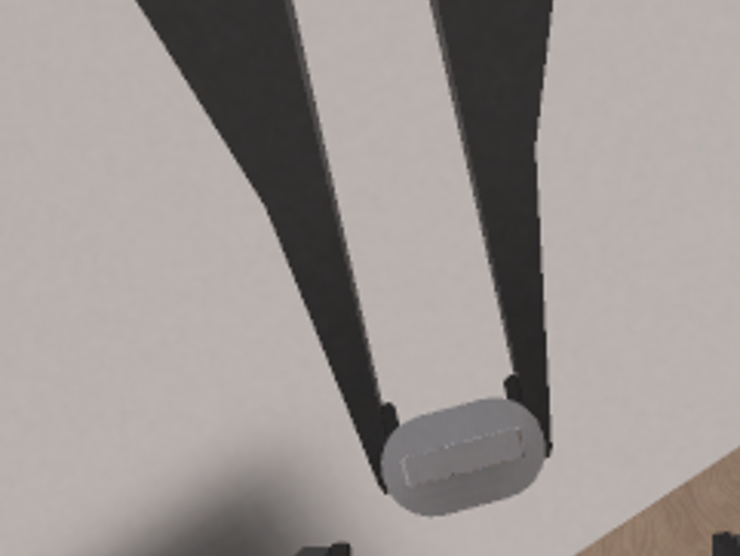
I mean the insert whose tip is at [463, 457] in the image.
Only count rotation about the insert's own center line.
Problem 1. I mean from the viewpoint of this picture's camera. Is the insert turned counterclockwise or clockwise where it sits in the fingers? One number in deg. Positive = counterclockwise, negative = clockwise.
3
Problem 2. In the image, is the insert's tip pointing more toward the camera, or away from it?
toward
